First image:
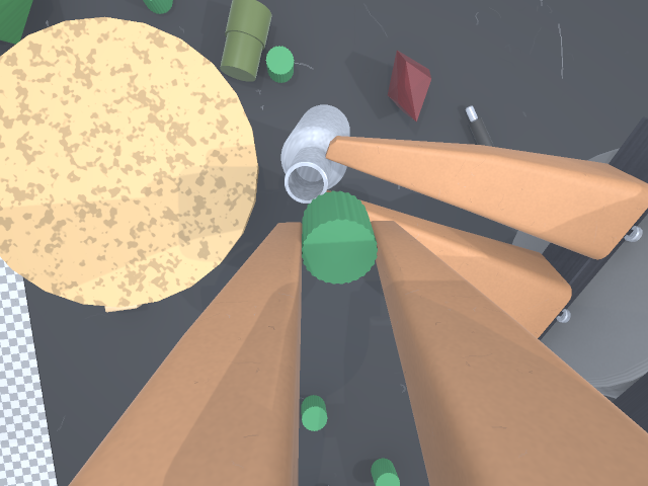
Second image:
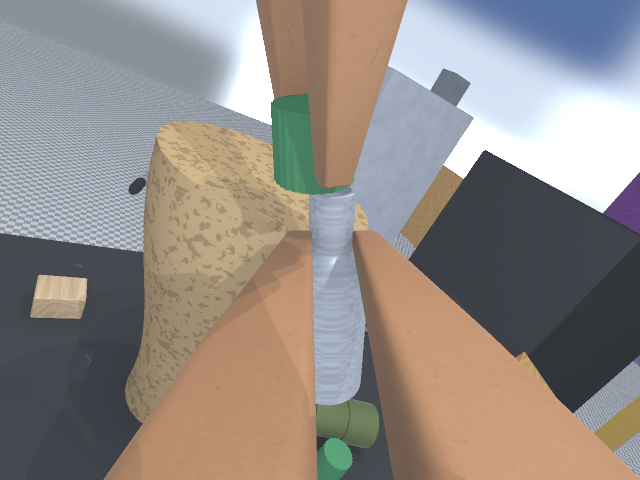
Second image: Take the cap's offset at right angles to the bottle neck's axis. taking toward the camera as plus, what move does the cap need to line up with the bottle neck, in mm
-11.3 mm

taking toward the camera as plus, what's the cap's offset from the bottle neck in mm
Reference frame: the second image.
+11.3 mm

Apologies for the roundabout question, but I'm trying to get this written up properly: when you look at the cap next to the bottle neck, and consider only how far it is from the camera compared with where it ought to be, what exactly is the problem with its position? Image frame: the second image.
It's too close to the camera

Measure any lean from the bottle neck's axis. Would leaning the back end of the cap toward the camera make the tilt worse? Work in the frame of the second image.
Yes

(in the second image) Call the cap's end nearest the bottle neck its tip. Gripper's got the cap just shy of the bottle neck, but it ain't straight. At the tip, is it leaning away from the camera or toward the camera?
Away

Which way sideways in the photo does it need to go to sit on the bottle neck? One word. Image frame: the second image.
right

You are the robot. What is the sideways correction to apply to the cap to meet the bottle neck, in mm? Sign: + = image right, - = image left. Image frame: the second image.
+4.7 mm
